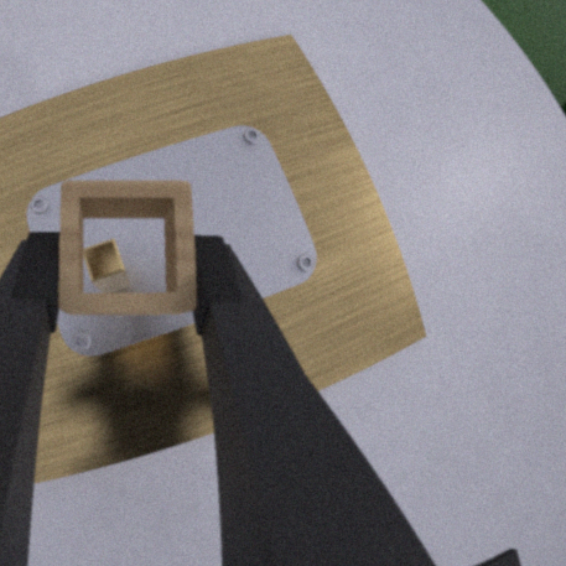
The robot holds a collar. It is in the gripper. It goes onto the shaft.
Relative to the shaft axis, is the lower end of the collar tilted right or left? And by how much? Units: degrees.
5° left
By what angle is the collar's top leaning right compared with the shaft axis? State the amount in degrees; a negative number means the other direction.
5
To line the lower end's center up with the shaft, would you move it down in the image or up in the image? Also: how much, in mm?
1.8 mm up
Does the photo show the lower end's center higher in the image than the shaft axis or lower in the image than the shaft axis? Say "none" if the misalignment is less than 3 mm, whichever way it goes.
none
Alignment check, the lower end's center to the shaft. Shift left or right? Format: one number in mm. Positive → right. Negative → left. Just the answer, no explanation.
-5.4
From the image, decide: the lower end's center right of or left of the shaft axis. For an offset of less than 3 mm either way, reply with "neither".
Right
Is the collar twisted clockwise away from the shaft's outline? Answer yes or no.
Yes
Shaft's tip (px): x=102, y=259
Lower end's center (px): x=124, y=258
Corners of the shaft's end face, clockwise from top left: x=84, y=250, x=112, y=240, x=121, y=268, x=93, y=278
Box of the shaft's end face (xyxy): [84, 240, 121, 278]
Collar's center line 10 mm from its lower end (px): x=126, y=247
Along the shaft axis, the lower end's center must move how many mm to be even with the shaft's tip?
Hard to tell from nearly end-on: about 5 to 16 mm. A side view would settle it.
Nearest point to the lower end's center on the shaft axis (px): x=96, y=249
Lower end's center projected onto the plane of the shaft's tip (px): x=127, y=267
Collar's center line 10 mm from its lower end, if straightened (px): x=121, y=247
